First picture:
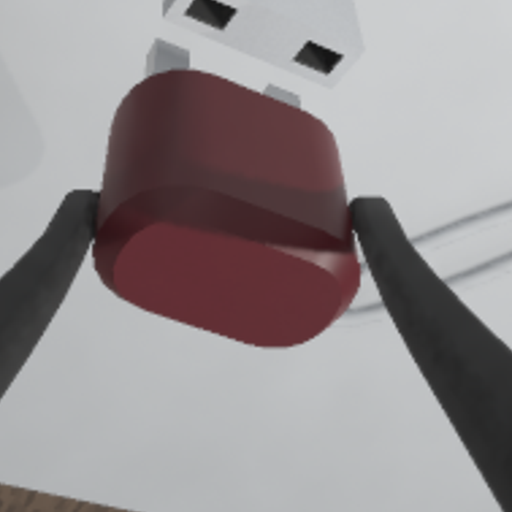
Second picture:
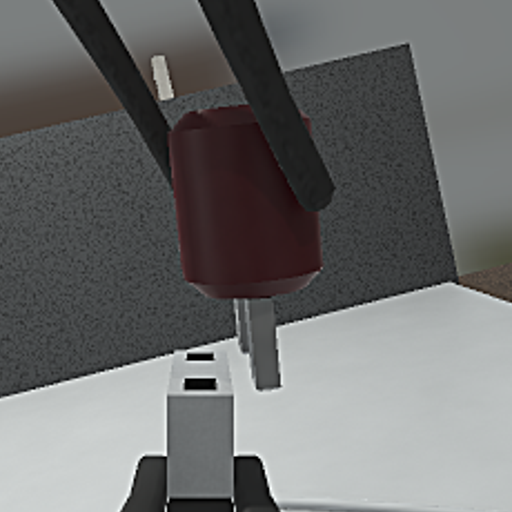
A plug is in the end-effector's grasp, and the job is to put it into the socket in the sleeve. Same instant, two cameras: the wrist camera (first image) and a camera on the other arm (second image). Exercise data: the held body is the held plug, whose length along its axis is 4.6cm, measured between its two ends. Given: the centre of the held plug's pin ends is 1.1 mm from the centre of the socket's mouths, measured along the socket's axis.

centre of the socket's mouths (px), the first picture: [265, 35]
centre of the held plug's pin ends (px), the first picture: [224, 73]
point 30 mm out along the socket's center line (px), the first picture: [277, 173]
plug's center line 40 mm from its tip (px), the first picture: [228, 252]
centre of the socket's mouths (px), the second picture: [200, 369]
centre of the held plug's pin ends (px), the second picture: [257, 366]
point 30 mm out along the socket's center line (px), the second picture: [200, 206]
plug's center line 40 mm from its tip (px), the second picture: [236, 144]
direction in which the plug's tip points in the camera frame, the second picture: [0.10, 0.99, 0.10]
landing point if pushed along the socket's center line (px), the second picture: [257, 372]
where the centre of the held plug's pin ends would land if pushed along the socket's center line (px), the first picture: [224, 69]
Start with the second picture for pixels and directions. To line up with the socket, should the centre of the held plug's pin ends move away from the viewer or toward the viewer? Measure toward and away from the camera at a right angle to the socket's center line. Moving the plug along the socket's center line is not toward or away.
away
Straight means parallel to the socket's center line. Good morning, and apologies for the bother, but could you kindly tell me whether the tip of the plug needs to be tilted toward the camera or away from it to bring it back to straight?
Toward
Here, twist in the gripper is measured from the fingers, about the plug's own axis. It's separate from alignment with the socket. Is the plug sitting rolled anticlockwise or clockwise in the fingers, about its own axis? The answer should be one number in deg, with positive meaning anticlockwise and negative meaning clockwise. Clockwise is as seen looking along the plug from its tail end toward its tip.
-26
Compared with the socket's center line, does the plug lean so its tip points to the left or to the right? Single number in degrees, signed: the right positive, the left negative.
6
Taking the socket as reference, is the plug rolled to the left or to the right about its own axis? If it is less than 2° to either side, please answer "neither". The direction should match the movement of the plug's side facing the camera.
right
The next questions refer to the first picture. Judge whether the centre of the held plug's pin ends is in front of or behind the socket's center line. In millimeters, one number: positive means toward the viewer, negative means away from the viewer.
-7
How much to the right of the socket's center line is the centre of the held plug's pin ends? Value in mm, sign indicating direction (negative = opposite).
-8
